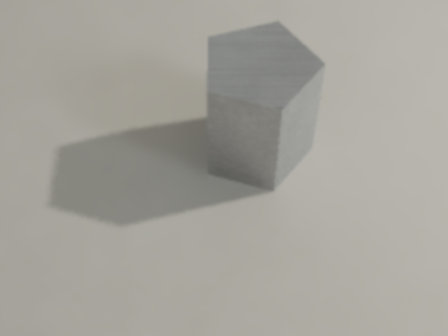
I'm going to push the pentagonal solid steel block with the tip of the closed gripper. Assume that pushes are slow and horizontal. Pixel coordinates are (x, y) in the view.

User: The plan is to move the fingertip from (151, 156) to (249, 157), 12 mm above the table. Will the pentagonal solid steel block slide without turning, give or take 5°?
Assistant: No.
